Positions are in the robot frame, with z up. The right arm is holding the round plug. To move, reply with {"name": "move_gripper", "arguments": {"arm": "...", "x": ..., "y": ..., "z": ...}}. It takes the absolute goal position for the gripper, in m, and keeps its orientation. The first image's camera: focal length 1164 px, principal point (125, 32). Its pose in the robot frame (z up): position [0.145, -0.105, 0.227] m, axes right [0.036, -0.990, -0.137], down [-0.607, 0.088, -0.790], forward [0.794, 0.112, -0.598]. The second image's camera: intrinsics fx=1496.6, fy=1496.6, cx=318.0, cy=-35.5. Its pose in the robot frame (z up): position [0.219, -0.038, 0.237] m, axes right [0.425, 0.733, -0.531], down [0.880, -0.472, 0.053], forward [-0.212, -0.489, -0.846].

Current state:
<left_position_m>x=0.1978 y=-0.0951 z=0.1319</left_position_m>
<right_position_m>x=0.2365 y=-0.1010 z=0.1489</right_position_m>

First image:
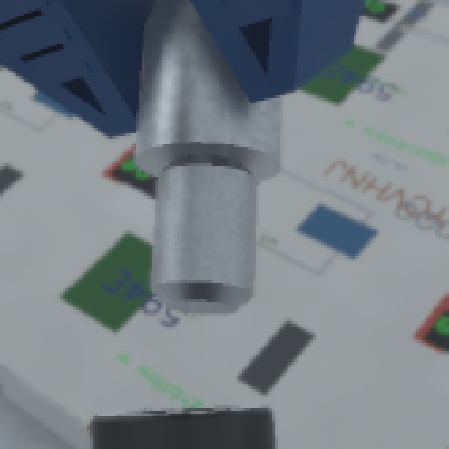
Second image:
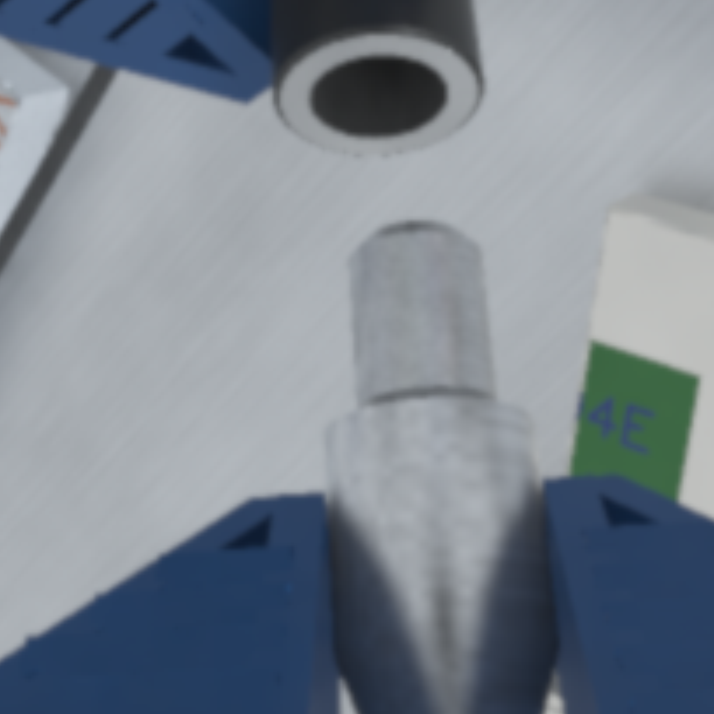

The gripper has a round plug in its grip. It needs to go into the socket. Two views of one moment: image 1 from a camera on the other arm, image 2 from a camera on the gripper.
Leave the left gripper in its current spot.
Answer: {"name": "move_gripper", "arguments": {"arm": "left", "x": 0.1978, "y": -0.0951, "z": 0.1319}}
